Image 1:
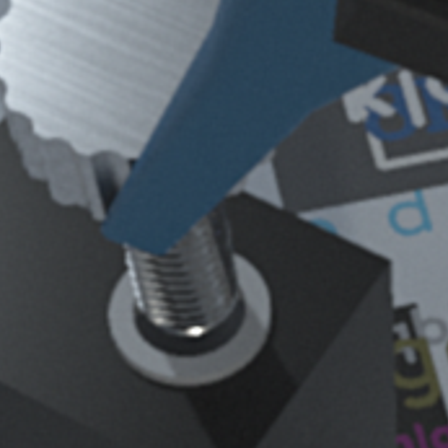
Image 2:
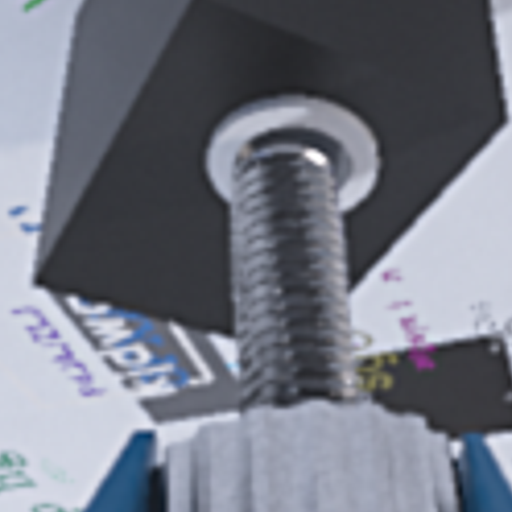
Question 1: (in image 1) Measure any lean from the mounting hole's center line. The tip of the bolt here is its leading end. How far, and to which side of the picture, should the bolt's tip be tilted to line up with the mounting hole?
1.9° to the left
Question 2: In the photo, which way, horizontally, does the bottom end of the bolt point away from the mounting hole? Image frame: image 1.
Right
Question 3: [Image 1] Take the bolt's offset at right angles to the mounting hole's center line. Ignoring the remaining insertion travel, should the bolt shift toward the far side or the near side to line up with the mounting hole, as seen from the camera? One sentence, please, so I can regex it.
It should shift toward the near side.
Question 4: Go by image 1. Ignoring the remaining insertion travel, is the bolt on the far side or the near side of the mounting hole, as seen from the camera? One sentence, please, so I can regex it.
It is on the far side.
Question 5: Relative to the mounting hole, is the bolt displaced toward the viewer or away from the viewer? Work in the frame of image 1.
Away from the viewer
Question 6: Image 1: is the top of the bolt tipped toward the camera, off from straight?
yes
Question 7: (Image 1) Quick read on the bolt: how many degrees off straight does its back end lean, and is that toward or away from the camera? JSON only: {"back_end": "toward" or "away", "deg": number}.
{"back_end": "toward", "deg": 2.8}
